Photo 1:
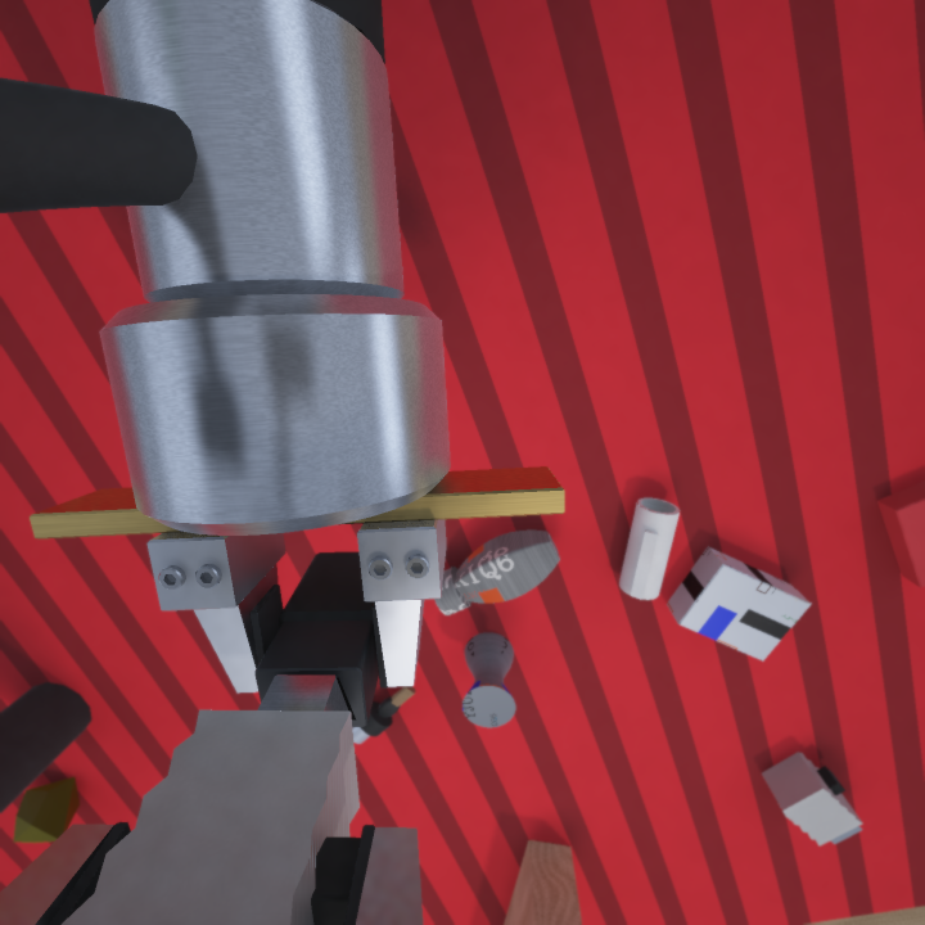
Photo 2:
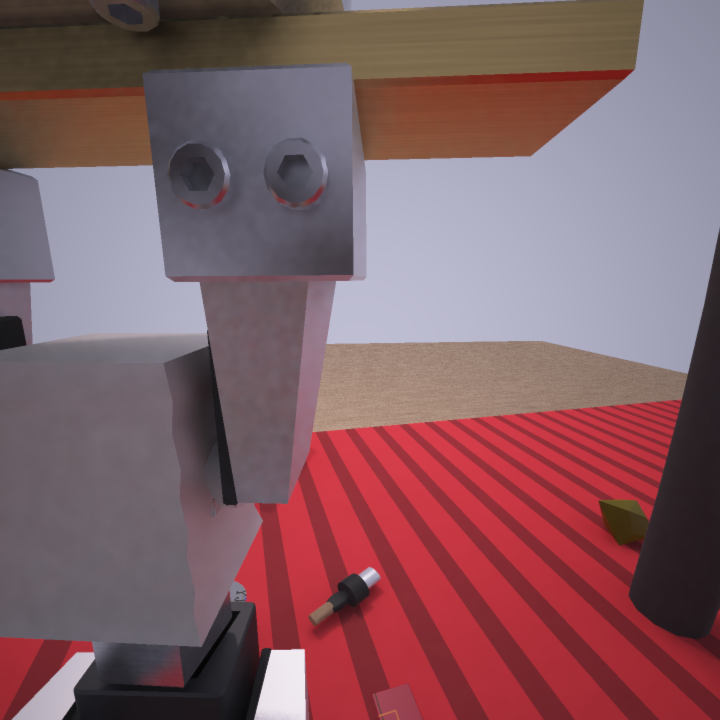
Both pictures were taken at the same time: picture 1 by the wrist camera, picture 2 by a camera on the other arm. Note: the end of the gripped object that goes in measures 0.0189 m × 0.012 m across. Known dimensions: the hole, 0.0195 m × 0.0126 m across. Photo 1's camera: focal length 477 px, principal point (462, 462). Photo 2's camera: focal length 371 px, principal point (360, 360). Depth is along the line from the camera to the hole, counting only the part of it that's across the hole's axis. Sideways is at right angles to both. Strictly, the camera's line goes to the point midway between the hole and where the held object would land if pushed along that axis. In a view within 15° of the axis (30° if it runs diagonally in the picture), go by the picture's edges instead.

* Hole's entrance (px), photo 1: (311, 699)
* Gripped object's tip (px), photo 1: (309, 695)
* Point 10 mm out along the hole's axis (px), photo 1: (297, 737)
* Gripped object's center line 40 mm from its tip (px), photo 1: (224, 908)
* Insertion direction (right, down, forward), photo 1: [0.01, -0.33, 0.95]
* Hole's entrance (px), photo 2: (174, 640)
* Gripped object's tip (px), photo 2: (164, 649)
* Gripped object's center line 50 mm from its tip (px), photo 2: (123, 362)
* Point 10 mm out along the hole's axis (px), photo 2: (168, 593)
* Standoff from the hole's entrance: 1.4 mm
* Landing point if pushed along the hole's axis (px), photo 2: (165, 656)
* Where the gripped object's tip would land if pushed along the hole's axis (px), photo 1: (310, 690)
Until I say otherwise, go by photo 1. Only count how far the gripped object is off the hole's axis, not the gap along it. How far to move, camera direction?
2.6 mm away from the camera.
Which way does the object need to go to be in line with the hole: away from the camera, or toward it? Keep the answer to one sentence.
It needs to go away from the camera.
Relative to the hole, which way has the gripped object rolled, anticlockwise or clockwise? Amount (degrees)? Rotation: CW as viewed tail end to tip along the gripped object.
Clockwise, 2 degrees
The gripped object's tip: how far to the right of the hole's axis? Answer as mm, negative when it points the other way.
-1.0
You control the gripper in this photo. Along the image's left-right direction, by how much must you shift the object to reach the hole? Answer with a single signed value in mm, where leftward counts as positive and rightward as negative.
-1.0 mm
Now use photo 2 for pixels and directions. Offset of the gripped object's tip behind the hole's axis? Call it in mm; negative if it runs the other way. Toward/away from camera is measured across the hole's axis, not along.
-2.2
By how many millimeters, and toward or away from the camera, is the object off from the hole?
2.2 mm toward the camera.
